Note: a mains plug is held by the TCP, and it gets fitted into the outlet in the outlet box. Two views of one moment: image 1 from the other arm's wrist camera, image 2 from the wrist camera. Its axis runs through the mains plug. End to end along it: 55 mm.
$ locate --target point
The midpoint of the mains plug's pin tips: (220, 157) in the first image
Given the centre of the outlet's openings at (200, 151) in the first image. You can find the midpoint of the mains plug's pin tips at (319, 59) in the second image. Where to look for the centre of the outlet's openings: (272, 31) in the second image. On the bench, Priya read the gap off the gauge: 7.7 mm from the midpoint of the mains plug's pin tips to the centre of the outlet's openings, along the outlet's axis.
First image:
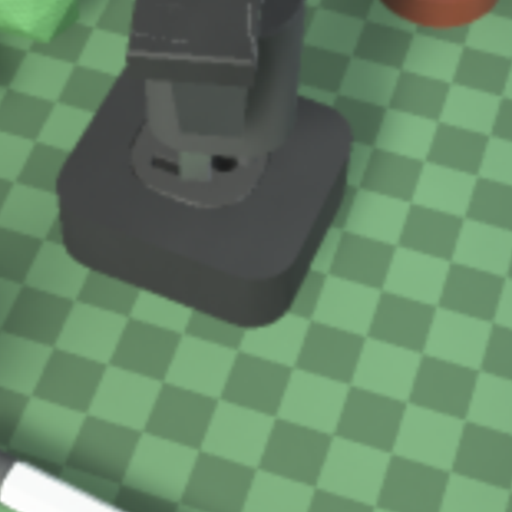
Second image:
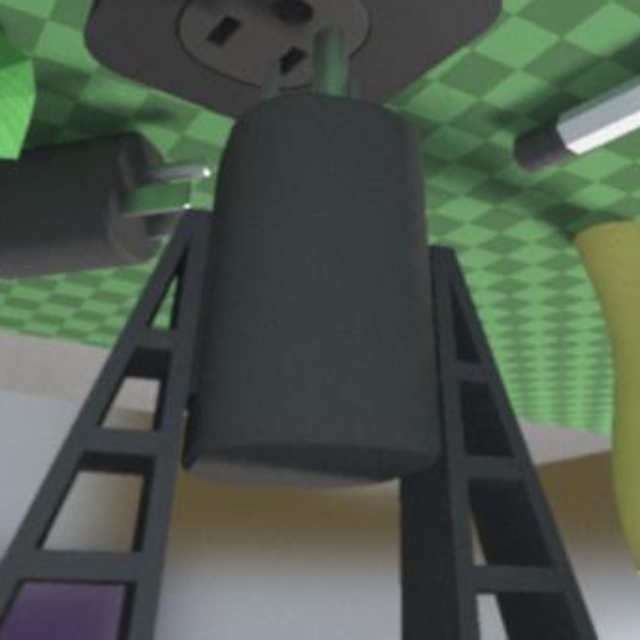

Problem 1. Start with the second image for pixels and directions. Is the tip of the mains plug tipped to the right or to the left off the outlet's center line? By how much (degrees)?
left, 1°
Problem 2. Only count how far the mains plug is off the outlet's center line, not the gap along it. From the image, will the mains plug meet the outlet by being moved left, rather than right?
Yes
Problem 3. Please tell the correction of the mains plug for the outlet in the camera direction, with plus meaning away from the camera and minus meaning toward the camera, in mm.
+4 mm
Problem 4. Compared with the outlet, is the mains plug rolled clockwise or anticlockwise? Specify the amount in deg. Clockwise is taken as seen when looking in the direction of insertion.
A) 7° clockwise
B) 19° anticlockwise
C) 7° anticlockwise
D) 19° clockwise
B
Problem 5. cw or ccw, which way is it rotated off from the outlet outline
ccw
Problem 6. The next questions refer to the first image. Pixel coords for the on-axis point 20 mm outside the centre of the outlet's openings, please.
(200, 95)
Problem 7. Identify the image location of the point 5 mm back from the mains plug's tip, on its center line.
(220, 143)
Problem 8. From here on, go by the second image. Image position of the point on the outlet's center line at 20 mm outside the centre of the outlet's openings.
(261, 136)
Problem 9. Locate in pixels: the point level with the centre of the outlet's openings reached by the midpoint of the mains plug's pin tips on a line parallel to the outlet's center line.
(321, 21)
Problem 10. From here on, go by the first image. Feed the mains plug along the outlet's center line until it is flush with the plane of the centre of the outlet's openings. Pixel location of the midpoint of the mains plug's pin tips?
(219, 177)
